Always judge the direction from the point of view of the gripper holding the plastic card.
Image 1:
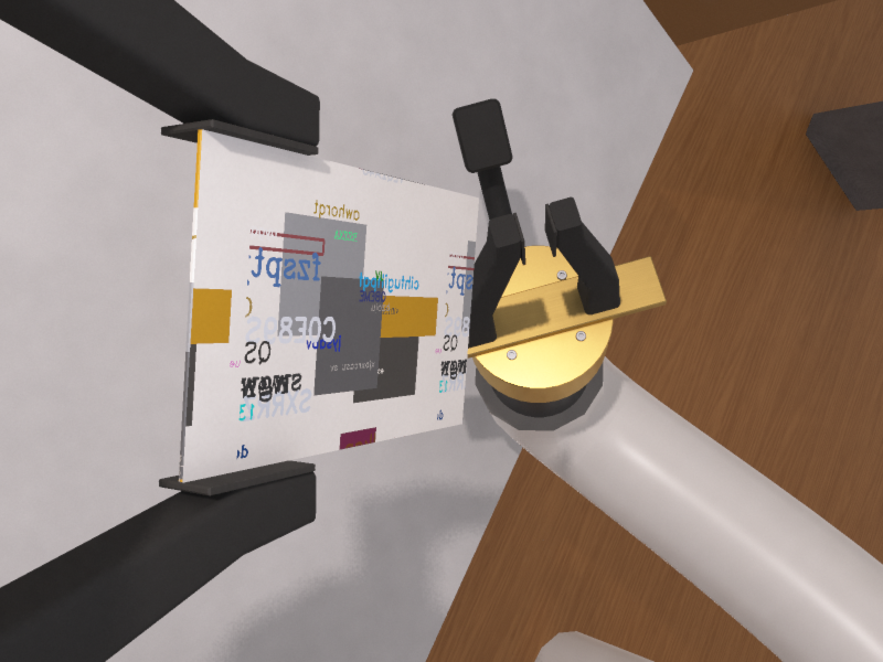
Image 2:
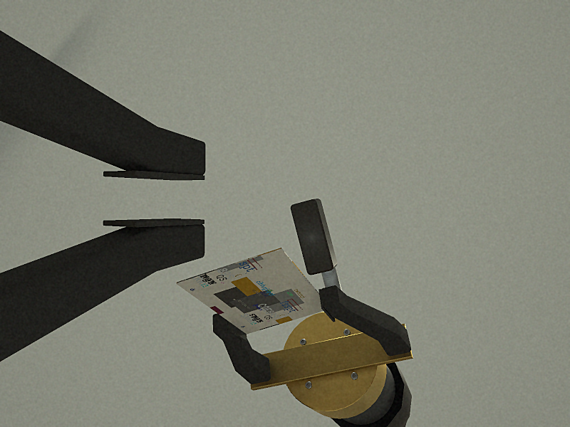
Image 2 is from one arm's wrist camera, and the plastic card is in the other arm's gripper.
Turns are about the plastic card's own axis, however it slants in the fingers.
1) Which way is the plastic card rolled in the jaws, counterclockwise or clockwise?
clockwise
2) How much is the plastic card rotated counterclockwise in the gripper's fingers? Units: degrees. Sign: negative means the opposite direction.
-4.0
